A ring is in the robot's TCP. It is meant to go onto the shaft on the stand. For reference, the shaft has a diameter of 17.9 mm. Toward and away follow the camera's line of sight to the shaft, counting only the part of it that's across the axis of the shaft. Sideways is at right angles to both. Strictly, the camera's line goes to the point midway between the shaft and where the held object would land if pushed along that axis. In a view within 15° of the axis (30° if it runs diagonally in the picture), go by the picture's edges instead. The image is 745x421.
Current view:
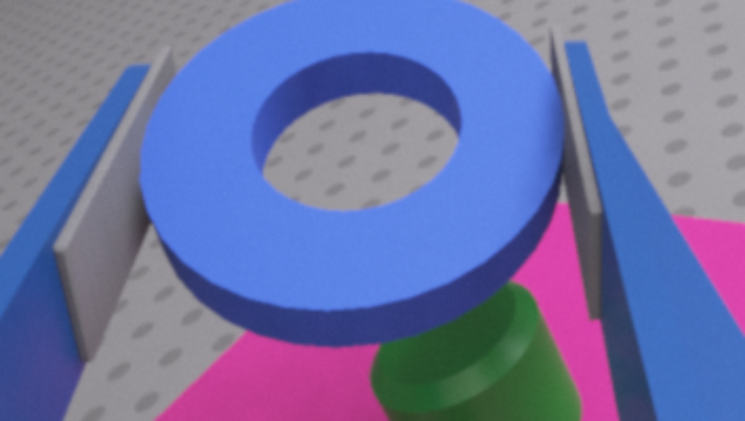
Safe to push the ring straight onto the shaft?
Not yet. Tilt the ring's upper end 11.1° left and 26.7° farther from the camera, pivoting on its bottom. Shift the ring 4.2 mm closer to the camera. Then guide it straight on.

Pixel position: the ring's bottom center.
(364, 167)

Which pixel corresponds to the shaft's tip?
(447, 327)

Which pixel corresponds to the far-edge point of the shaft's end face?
(428, 292)

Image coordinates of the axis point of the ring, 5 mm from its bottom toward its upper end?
(358, 133)

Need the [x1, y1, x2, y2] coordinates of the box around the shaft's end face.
[378, 277, 515, 384]

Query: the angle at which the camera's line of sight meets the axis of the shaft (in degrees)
55.5°

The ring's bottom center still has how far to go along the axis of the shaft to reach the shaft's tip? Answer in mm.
17.5 mm

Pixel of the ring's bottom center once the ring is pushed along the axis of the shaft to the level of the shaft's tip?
(435, 306)
